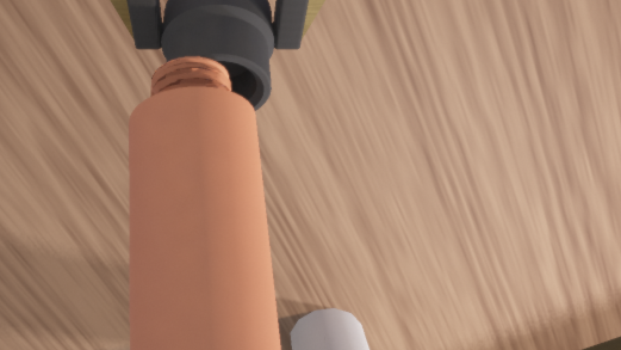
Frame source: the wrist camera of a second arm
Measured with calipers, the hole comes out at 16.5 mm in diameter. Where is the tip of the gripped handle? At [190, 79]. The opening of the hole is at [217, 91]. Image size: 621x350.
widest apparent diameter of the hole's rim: 78 px
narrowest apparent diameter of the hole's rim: 48 px
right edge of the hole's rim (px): [256, 92]
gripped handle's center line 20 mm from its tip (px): [195, 171]
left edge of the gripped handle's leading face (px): [153, 80]
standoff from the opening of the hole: 2 mm
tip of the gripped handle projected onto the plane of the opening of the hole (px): [190, 73]

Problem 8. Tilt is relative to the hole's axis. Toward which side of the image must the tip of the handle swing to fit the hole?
Right

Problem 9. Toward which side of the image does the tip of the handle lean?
Left

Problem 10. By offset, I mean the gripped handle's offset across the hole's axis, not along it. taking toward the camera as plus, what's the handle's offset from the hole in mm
+6 mm

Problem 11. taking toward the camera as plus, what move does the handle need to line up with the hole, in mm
-6 mm

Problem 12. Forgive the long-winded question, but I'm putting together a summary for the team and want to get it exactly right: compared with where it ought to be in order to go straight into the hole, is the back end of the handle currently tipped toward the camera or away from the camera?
Away

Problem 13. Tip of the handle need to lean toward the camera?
No
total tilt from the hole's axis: 6 deg
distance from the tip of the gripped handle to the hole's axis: 8 mm
